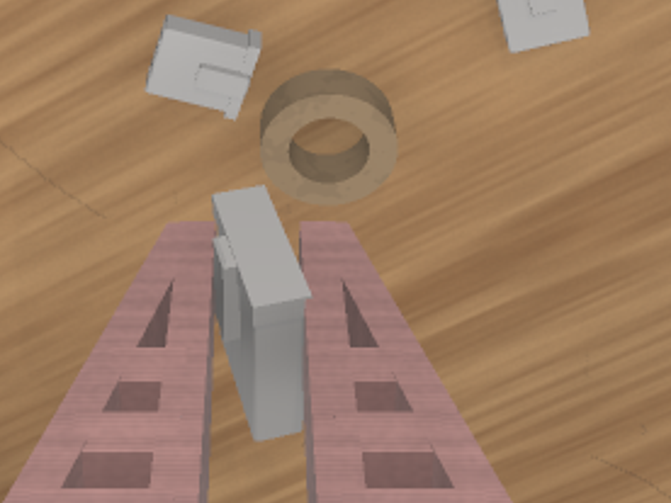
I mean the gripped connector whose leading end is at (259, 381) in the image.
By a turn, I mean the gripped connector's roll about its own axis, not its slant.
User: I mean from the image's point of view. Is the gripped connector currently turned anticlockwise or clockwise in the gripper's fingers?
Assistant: anticlockwise
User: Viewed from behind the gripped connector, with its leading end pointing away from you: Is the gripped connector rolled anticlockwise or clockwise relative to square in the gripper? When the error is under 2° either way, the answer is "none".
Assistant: anticlockwise
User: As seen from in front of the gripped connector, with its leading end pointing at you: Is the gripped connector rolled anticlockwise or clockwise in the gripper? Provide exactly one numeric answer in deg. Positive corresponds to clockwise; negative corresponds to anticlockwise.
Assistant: 15
